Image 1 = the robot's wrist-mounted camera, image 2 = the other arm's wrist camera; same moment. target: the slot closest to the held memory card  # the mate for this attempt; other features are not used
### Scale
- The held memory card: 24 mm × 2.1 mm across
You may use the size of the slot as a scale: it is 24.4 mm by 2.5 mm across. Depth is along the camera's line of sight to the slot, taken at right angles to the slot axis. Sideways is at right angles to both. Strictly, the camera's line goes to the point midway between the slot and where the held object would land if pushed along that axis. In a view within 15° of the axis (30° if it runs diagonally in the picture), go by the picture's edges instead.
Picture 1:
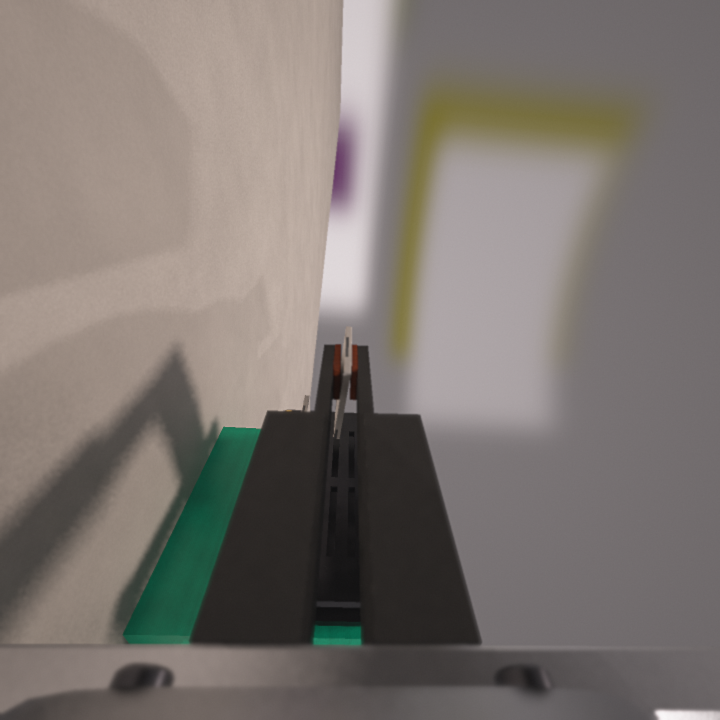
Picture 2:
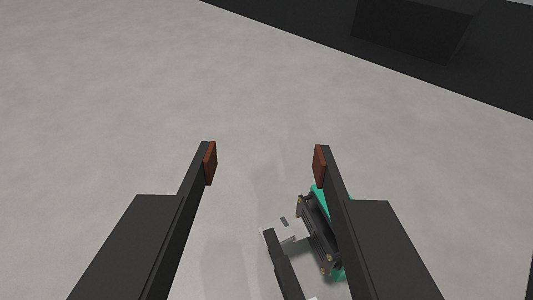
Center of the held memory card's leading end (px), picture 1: x=337, y=413
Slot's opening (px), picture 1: x=335, y=452
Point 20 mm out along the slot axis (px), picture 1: x=338, y=415
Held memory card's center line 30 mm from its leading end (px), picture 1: x=347, y=352
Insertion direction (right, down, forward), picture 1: [-0.08, 0.85, 0.52]
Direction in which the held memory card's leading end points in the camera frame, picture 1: [-0.14, 0.77, 0.63]
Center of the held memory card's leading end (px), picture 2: x=289, y=225
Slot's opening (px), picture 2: x=306, y=221
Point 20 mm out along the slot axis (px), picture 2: x=289, y=227
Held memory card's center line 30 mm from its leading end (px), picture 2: x=264, y=237
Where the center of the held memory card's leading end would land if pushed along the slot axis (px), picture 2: x=305, y=219
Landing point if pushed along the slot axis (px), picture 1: x=335, y=448
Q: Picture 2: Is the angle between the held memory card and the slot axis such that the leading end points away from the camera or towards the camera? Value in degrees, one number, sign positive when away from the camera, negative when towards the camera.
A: 6
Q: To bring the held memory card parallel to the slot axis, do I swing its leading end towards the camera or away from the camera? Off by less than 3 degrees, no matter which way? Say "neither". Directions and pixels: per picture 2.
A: Towards
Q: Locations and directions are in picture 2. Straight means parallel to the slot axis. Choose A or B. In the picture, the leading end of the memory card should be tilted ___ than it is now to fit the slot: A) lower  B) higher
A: A
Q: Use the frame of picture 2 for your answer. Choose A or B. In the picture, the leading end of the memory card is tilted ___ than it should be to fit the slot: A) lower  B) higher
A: B
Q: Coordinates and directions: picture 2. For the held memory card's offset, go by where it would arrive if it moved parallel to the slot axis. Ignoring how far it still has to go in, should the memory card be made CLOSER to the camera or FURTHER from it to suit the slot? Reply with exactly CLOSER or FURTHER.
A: CLOSER
